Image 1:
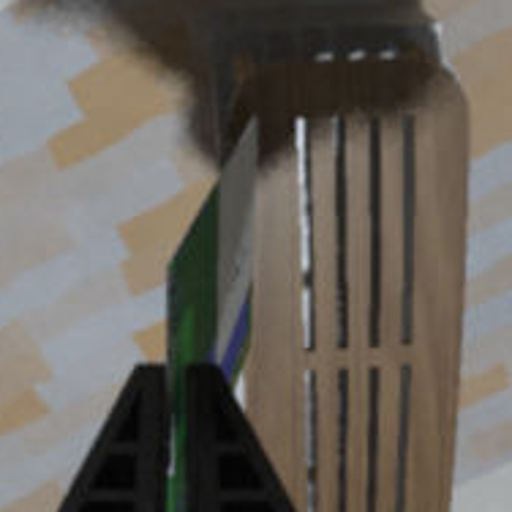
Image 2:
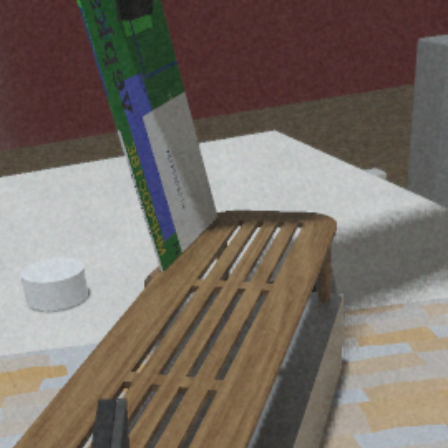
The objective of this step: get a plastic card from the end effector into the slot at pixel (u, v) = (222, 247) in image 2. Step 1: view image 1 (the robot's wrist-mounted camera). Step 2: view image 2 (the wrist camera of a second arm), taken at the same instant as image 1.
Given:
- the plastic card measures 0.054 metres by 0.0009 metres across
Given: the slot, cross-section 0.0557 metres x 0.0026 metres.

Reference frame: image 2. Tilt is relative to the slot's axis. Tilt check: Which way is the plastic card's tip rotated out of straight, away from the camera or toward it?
The tip is rotated 4° toward the camera.

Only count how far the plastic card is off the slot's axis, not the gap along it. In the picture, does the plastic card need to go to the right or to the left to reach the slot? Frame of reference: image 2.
It needs to go to the right.

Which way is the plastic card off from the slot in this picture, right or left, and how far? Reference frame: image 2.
Left, 10.9 mm

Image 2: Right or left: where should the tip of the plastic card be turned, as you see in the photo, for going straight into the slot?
left

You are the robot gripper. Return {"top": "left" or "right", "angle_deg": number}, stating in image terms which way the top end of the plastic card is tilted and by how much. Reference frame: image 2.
{"top": "left", "angle_deg": 11}

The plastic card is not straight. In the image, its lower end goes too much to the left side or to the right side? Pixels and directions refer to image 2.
right

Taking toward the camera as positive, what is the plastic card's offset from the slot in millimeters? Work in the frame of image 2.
-6.1 mm

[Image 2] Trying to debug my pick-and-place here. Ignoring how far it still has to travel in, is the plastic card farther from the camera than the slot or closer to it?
Farther
